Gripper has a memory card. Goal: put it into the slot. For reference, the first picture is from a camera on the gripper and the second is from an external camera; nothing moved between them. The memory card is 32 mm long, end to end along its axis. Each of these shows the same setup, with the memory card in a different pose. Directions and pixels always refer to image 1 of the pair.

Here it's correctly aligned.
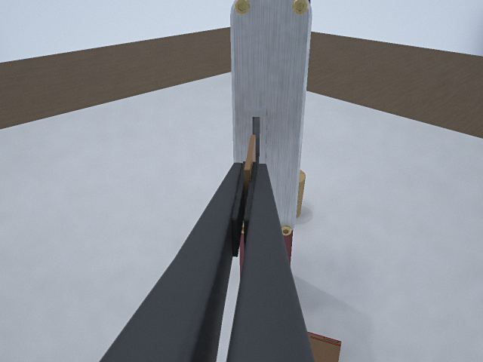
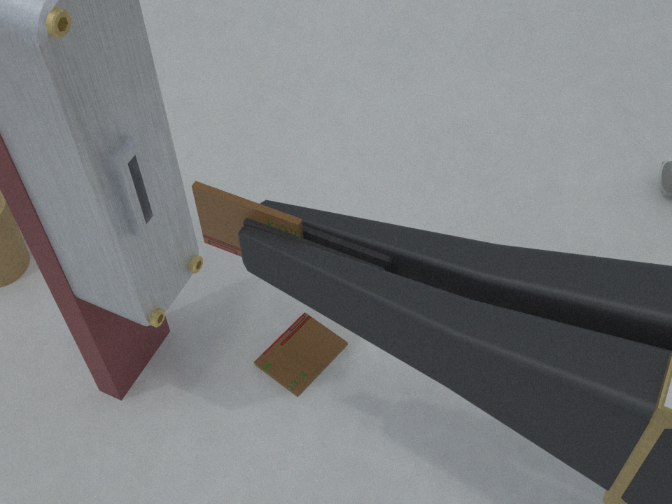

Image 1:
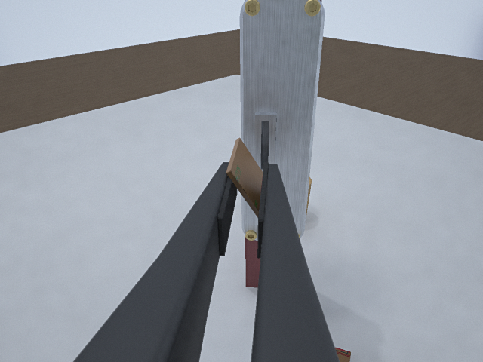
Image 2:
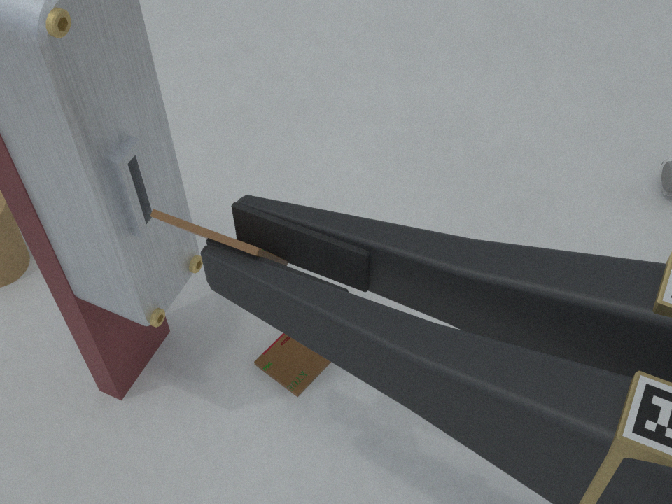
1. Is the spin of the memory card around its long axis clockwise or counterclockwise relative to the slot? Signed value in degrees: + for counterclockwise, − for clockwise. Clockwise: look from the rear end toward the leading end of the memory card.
32
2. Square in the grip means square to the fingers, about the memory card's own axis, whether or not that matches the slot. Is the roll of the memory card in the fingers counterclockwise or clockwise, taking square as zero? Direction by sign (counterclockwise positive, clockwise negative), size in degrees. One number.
32
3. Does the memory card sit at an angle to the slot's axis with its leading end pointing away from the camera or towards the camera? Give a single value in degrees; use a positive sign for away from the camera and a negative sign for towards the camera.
1
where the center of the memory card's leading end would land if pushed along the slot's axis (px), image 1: [254, 147]
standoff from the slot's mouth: 13 mm
